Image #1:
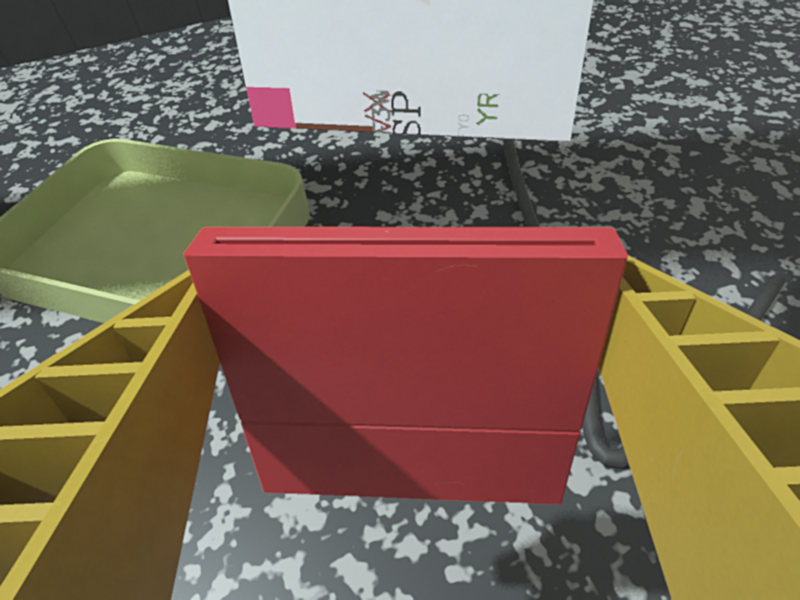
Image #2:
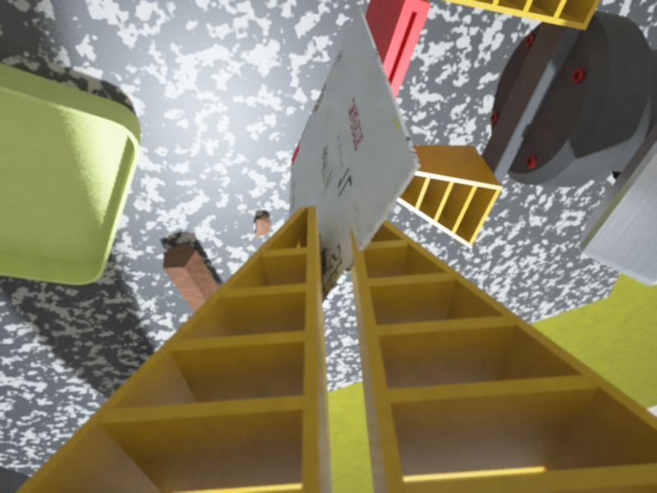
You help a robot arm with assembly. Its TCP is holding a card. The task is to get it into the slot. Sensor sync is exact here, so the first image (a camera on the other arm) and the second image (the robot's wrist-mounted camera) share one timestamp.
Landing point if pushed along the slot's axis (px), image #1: [404, 175]
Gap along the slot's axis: 0.008 m
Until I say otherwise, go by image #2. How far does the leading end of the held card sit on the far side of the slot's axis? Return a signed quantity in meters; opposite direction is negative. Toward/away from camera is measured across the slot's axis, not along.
-0.010
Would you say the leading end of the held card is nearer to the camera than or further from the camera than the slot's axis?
Nearer
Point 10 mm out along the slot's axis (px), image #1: [397, 175]
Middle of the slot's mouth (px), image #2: [384, 95]
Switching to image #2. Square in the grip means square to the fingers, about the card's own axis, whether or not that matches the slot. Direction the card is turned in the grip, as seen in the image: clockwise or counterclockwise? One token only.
clockwise
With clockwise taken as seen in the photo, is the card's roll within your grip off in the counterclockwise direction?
No
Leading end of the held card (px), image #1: [403, 133]
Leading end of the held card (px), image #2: [322, 91]
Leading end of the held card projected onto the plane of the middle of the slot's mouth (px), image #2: [321, 82]
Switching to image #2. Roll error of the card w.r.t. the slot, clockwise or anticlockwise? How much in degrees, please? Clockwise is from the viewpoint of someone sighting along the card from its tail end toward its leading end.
9° clockwise
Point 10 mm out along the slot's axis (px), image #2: [388, 108]
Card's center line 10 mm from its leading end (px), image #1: [400, 70]
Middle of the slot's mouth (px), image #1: [400, 241]
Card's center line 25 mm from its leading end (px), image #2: [325, 127]
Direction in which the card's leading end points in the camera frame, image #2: [-0.04, -0.67, 0.74]
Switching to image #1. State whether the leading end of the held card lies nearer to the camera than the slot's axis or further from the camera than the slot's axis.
Further
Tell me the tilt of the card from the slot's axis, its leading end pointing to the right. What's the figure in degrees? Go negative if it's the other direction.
0
